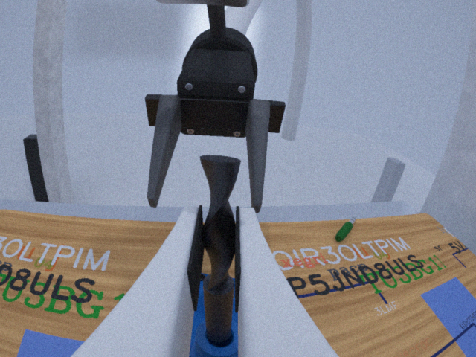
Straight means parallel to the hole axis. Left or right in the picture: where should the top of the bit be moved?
Right
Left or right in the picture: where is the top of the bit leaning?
Left
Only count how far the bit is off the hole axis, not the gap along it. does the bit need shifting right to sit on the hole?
yes
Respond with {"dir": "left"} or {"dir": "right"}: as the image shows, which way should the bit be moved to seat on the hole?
{"dir": "right"}
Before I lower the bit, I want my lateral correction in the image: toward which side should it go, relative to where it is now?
The right.
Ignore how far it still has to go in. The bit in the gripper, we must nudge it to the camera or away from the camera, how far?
To the camera, 1 mm.
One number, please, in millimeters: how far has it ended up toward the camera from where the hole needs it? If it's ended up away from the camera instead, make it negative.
-1 mm
